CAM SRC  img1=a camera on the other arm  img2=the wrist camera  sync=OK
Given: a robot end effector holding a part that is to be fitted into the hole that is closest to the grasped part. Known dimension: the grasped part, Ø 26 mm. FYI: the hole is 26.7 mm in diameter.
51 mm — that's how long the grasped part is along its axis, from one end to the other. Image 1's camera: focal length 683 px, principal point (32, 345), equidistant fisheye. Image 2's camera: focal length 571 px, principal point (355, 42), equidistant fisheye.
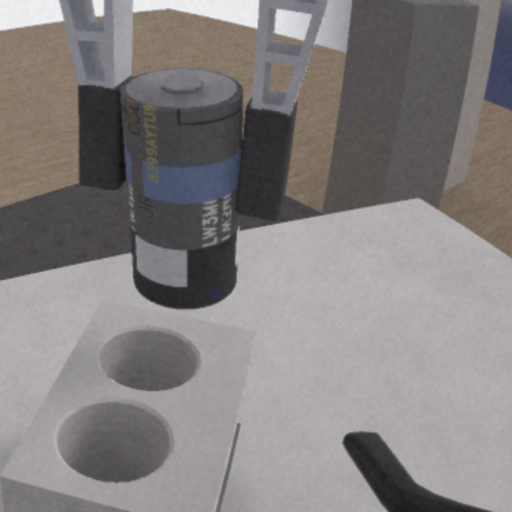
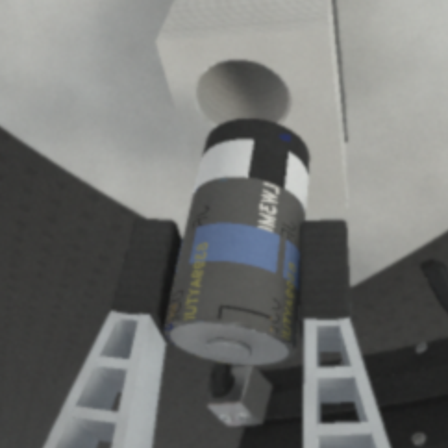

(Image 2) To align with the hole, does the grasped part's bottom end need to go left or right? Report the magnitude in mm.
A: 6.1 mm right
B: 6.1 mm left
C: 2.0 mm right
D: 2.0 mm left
B
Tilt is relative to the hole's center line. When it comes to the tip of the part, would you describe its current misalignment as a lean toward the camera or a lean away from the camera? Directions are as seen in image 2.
Toward
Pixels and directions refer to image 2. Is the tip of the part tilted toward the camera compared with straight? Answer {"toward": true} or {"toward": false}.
{"toward": true}
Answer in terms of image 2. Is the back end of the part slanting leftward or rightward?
It slants leftward.
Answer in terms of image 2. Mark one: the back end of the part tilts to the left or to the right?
left
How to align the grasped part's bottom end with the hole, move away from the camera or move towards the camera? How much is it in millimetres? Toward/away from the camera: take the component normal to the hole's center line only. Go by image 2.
4.5 mm away
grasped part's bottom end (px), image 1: (184, 277)
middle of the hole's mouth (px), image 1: (148, 356)
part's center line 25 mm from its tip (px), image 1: (184, 189)
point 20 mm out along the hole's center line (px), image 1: (153, 293)
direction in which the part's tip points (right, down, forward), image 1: [0.14, 0.74, 0.66]
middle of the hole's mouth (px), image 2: (241, 100)
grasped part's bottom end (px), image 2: (257, 152)
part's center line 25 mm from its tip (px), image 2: (243, 240)
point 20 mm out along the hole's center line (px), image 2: (233, 149)
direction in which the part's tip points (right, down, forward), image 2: [0.01, -0.64, 0.77]
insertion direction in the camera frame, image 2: [-0.05, -0.55, 0.84]
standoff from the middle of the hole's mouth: 24.6 mm
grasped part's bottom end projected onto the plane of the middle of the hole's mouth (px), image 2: (265, 91)
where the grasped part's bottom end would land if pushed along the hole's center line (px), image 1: (176, 356)
